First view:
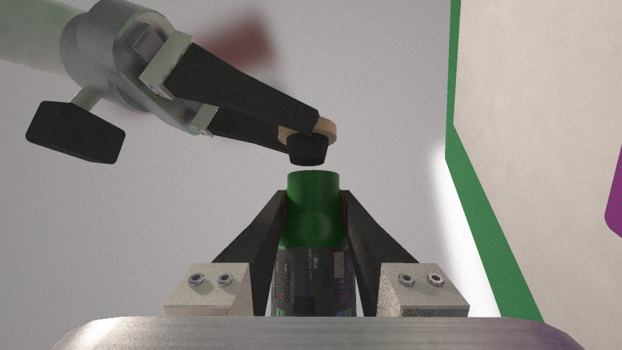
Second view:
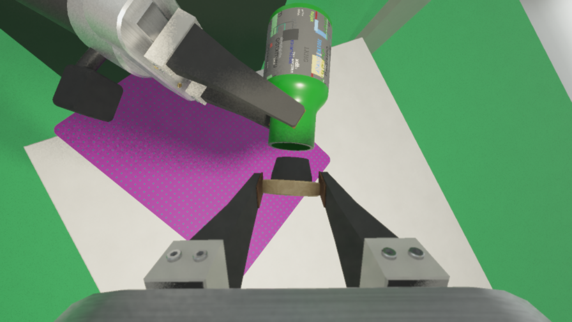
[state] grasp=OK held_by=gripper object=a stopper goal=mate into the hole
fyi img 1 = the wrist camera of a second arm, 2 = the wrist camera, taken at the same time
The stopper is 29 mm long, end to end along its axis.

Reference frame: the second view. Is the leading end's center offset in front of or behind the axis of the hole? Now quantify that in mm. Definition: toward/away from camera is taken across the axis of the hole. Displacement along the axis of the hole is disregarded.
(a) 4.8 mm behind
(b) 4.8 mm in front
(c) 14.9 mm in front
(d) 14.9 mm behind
b
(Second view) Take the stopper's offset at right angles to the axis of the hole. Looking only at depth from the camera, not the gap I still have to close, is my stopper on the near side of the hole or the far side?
It's on the near side.
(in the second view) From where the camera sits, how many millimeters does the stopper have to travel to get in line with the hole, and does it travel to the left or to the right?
2.2 mm, to the left
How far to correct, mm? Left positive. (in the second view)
2.2 mm
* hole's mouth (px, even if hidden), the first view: (313, 175)
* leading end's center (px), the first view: (307, 162)
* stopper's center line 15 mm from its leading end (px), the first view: (307, 144)
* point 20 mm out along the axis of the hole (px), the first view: (313, 150)
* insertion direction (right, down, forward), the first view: [0.00, 0.98, -0.19]
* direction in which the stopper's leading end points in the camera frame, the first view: [-0.01, 0.98, -0.21]
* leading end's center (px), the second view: (292, 158)
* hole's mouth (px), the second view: (290, 146)
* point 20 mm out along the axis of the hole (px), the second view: (289, 170)
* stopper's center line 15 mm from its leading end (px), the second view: (291, 177)
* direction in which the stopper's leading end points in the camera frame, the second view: [0.06, -0.99, 0.11]
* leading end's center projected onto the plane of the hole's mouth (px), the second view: (293, 146)
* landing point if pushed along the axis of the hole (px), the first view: (307, 175)
